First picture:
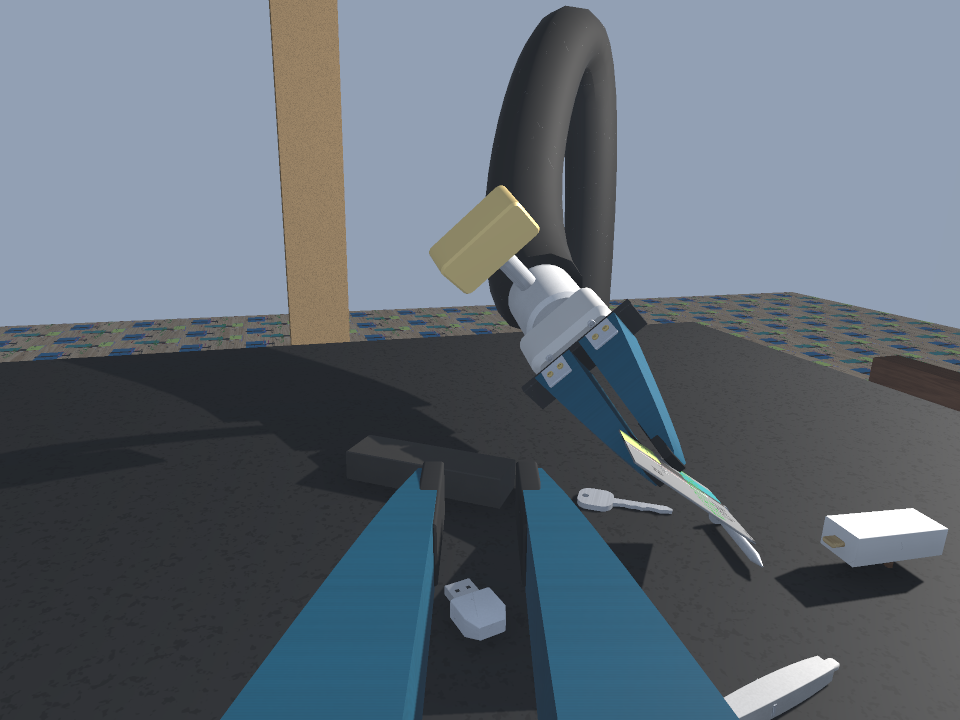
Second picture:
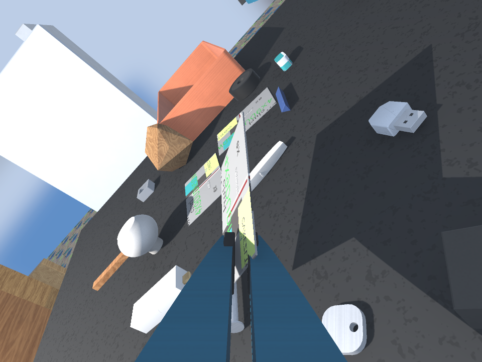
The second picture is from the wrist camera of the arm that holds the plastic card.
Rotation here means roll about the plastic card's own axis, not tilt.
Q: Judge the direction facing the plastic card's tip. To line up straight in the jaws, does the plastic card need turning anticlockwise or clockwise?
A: Clockwise
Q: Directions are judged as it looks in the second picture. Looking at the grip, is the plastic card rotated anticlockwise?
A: No
